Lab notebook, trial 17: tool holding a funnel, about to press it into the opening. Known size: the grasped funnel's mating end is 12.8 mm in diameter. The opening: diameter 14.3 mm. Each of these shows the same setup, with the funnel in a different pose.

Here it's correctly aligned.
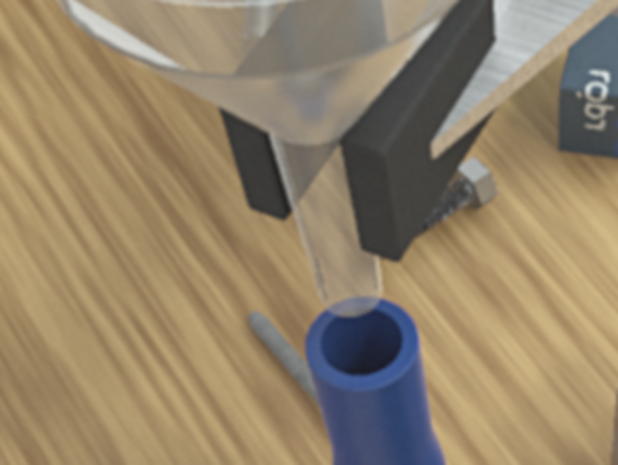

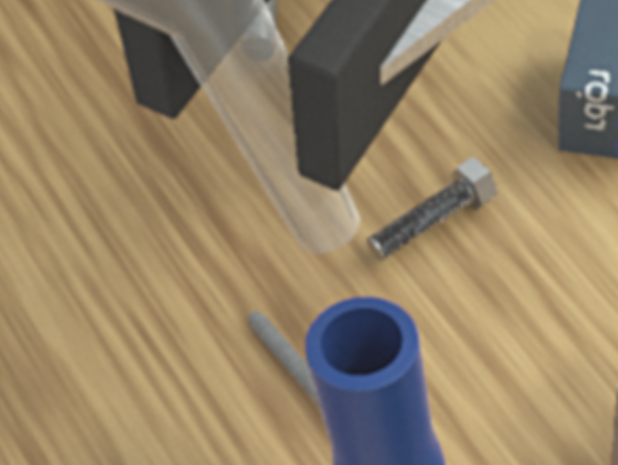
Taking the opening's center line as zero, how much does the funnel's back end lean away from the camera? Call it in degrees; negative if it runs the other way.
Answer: 9
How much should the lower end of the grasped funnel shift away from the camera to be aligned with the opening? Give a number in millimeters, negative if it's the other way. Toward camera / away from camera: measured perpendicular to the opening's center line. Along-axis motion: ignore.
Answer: -1
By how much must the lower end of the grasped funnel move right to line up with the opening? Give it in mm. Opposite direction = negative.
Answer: 1
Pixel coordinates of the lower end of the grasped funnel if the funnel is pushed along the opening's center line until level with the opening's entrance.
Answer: (352, 337)

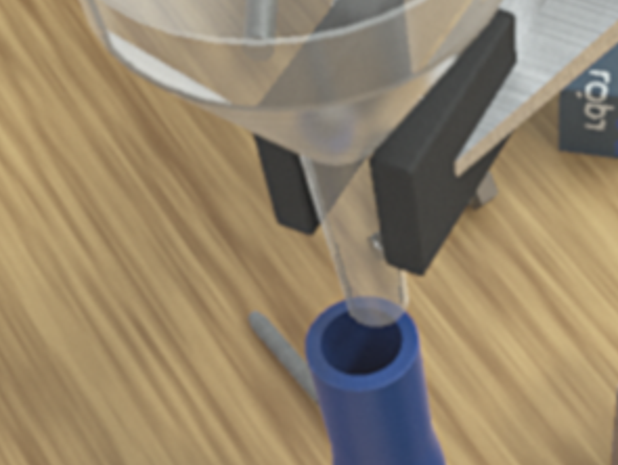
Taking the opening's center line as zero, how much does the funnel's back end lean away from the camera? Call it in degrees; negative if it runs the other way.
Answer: 0
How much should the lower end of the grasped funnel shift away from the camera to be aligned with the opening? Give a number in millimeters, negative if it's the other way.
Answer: -2
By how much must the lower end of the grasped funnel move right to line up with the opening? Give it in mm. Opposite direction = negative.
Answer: -4
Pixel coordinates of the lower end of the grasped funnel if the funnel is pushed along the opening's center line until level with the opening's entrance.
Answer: (383, 329)

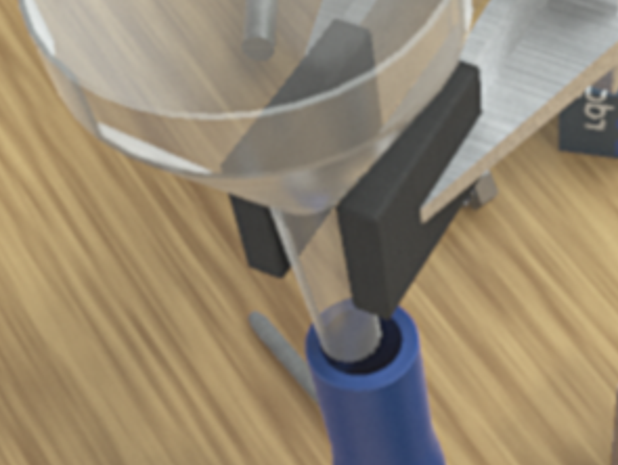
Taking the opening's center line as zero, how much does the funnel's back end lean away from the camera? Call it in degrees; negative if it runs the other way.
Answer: -1
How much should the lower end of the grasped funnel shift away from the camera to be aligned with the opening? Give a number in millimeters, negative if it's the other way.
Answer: -1
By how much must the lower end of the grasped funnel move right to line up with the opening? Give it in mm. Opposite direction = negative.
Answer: 2
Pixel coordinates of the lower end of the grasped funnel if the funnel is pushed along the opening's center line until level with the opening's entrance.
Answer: (350, 337)
